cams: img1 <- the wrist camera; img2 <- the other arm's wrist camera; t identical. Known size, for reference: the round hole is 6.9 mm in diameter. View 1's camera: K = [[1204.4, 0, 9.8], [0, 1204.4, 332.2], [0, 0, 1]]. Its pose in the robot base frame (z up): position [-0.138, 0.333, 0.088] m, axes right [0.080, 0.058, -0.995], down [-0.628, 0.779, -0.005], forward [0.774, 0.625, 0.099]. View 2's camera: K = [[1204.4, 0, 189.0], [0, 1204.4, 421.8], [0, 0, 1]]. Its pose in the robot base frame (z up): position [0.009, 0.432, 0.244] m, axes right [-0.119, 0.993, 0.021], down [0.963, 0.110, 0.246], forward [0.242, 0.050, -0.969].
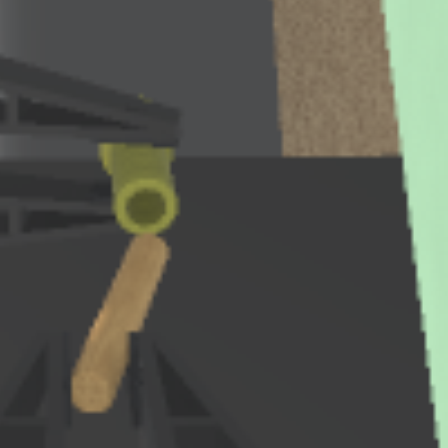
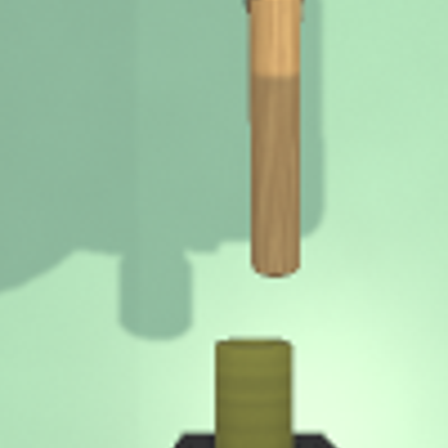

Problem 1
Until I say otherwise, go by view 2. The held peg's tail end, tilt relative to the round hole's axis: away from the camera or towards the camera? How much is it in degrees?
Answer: 14 deg towards
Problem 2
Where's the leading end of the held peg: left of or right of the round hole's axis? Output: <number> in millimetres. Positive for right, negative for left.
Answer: 3
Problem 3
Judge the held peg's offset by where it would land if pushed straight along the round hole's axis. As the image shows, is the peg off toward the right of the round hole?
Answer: Yes
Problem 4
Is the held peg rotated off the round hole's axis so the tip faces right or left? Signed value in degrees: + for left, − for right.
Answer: 0
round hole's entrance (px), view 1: (146, 208)
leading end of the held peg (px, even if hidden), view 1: (149, 249)
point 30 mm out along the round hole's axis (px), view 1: (159, 294)
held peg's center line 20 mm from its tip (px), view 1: (126, 306)
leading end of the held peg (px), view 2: (276, 271)
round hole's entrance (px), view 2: (253, 342)
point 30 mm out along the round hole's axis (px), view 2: (252, 112)
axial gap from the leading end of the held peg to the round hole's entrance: 9 mm
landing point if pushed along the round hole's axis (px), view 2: (276, 342)
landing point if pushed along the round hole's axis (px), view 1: (145, 224)
